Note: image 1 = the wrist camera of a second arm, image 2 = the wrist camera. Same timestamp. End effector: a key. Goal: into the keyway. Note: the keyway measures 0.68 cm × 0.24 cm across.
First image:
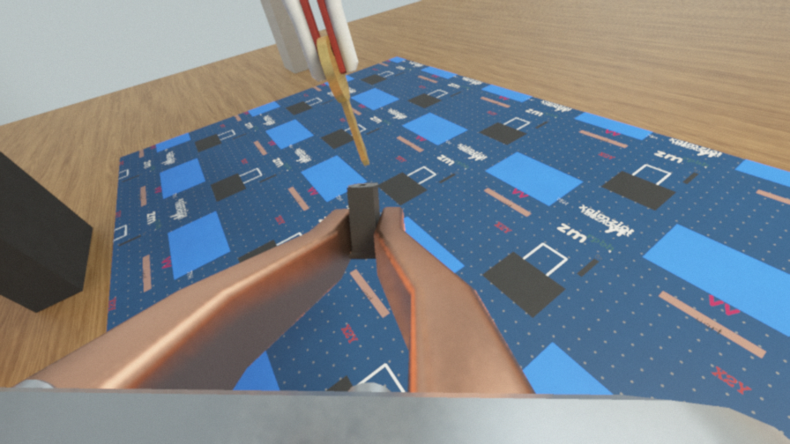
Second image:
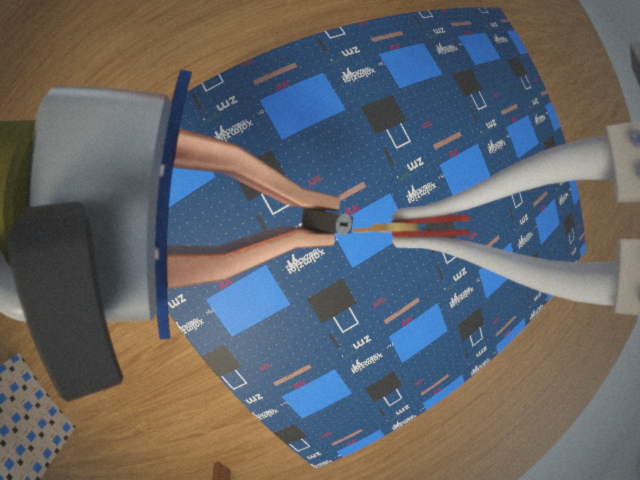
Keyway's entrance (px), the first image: (363, 185)
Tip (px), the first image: (366, 164)
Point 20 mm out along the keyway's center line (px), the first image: (358, 133)
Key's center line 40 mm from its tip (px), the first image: (328, 53)
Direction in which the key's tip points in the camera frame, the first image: [0.27, 0.82, 0.51]
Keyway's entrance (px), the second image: (343, 224)
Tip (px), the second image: (355, 230)
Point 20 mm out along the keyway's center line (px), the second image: (371, 231)
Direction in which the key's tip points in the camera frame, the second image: [-0.38, 0.00, 0.92]
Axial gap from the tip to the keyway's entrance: 0.8 cm
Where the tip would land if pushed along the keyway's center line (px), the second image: (345, 228)
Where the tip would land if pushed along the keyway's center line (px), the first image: (368, 184)
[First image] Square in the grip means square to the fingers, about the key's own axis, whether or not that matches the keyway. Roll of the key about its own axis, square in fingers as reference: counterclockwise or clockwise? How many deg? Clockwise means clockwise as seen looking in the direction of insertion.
Unclear from this view: somewhere between 20 degrees clockwise and 8 degrees counterclockwise. I'd look again from closer, or from another side.
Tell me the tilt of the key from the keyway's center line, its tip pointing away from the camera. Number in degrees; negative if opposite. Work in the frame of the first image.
17
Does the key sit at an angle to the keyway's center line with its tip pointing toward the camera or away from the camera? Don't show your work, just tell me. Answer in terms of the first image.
Away
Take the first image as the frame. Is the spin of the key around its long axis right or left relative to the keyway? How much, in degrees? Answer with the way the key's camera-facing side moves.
Hard to tell from this view: probably between 14 degrees left and 15 degrees right. I'd look again from closer, or from another side.
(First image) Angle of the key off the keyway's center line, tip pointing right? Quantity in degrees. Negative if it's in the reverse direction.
14
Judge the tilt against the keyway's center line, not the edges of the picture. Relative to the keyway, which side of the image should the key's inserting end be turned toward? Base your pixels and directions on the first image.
Left
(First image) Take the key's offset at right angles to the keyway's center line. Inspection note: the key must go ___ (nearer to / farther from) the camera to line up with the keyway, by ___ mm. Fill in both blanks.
Nearer to, 1 mm
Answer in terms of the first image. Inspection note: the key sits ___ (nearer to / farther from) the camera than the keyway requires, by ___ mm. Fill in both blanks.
Farther from, 1 mm
